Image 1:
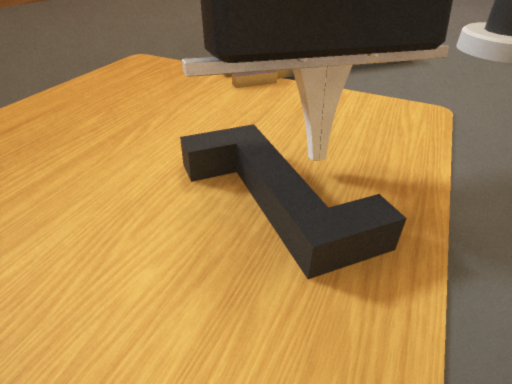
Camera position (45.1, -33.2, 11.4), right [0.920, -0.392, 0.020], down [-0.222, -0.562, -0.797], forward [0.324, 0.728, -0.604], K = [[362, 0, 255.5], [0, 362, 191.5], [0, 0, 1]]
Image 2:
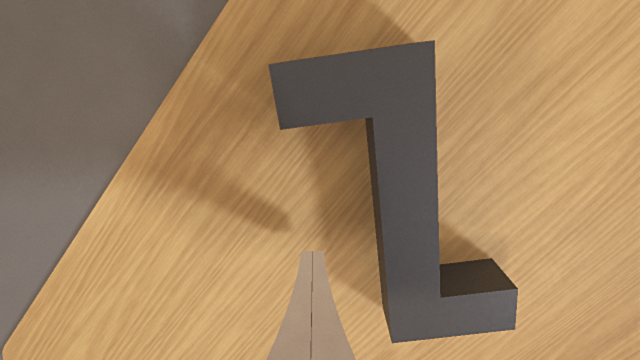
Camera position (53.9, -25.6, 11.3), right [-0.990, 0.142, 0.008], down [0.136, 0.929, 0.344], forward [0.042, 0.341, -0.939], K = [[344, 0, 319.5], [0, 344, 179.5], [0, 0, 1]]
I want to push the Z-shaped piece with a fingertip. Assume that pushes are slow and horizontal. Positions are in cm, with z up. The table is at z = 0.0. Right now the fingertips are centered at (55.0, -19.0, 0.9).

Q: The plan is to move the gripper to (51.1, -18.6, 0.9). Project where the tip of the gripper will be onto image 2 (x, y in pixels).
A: (425, 251)

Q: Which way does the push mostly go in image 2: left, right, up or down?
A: right

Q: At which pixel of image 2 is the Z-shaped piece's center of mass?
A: (402, 204)

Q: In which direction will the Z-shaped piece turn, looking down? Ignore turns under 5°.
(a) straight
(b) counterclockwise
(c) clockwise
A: b
